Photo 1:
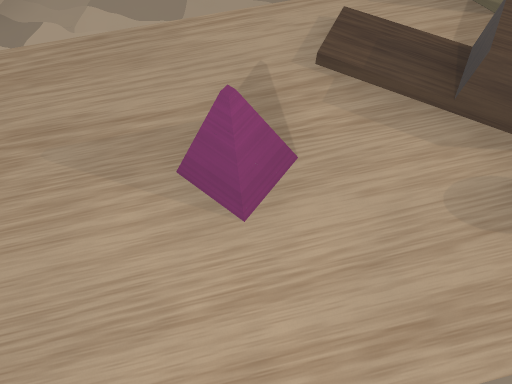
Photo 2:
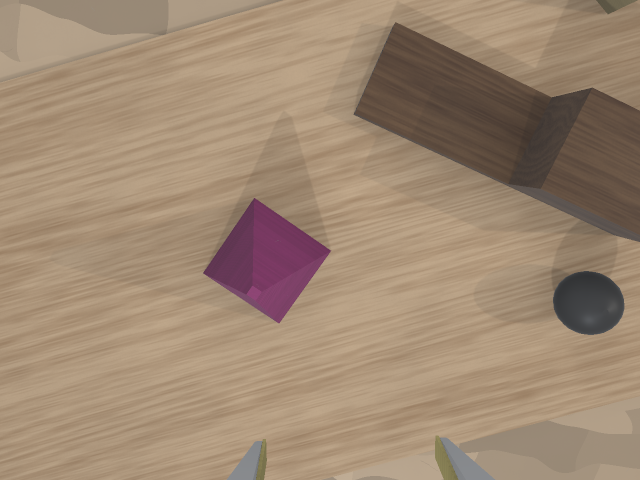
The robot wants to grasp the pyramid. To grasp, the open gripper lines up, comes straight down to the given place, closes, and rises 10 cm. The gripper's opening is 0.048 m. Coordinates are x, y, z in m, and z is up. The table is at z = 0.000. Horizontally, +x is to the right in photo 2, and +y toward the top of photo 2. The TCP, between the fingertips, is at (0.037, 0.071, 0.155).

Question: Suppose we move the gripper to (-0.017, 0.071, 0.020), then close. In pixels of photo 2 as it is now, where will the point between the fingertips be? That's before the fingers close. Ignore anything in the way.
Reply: (232, 309)

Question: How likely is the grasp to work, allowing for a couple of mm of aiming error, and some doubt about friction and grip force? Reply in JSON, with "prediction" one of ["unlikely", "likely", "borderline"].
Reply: {"prediction": "unlikely"}

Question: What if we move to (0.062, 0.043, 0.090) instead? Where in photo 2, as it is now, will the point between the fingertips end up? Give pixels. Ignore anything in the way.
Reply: (398, 422)

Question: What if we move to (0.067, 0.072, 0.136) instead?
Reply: (437, 412)

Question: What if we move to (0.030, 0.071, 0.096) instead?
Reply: (321, 365)

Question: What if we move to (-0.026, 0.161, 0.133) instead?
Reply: (136, 128)

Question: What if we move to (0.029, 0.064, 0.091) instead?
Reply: (319, 378)

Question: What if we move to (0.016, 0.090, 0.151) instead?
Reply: (277, 381)

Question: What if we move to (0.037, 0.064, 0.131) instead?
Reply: (345, 427)
